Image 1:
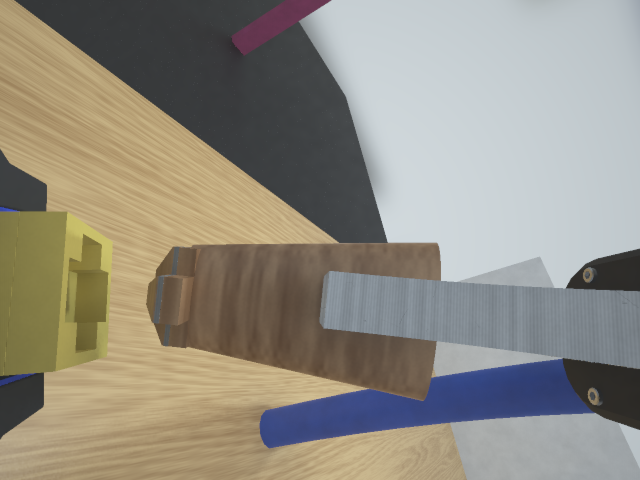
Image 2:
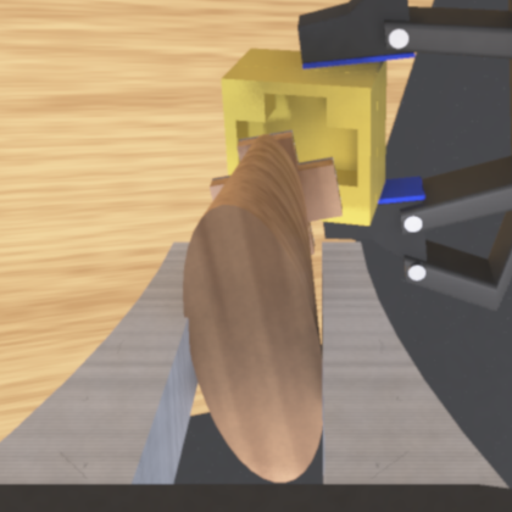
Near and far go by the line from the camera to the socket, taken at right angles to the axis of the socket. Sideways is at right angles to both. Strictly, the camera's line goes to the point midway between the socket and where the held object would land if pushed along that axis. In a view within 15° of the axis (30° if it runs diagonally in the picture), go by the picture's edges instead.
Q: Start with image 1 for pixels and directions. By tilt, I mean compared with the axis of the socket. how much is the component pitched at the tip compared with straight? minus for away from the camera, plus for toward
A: -14.1°
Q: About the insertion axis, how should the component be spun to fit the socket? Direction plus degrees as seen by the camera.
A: CW 10.5°
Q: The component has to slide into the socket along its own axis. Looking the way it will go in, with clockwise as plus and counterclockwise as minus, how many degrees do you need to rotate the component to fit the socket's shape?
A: +10.5°
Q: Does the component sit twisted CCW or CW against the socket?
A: It sits twisted 10.5° CCW.
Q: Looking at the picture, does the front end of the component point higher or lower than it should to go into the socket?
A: higher
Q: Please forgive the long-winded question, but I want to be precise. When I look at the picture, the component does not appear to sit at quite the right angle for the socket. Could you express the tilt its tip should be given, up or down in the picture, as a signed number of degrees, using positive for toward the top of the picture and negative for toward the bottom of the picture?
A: -8.2°
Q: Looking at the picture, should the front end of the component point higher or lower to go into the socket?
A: lower
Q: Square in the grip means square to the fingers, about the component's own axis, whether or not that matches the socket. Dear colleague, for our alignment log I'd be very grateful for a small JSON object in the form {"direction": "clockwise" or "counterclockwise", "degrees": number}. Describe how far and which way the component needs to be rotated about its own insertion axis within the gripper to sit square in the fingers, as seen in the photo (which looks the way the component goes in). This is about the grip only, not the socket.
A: {"direction": "clockwise", "degrees": 10.5}
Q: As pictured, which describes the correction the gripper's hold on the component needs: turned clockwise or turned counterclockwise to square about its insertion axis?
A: It needs to be turned clockwise.
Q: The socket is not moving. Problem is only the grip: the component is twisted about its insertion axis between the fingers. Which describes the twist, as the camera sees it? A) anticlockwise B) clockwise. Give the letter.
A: A
